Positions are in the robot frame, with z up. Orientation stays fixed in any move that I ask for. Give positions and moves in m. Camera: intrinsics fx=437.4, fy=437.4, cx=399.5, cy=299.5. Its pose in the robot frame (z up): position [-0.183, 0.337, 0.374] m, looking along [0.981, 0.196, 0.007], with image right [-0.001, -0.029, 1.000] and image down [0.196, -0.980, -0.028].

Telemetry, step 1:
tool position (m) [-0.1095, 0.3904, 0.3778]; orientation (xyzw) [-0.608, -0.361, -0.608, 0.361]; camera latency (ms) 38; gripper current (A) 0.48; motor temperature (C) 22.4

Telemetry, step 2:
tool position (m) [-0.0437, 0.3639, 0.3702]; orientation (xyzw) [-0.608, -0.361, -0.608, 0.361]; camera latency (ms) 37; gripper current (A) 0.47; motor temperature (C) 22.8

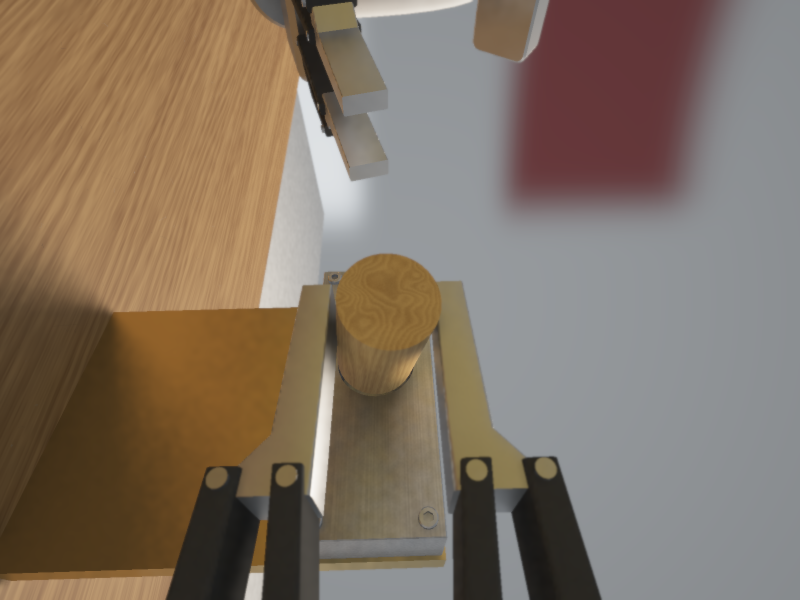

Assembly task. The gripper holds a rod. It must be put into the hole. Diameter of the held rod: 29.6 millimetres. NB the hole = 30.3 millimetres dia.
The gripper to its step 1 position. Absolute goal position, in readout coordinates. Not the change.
[-0.1095, 0.3904, 0.3778]
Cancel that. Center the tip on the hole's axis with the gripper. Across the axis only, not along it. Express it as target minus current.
[0.0002, 0.0003, 0.0000]
